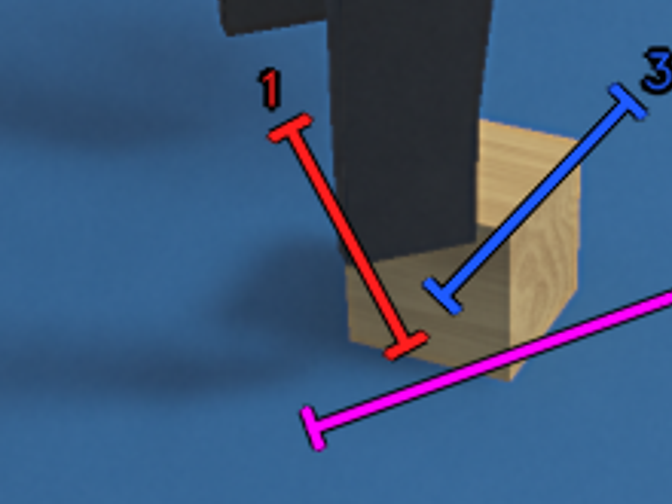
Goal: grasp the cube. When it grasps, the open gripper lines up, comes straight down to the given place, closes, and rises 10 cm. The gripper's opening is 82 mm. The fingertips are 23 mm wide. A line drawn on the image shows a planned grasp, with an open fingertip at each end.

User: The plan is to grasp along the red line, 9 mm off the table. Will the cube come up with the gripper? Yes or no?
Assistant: No
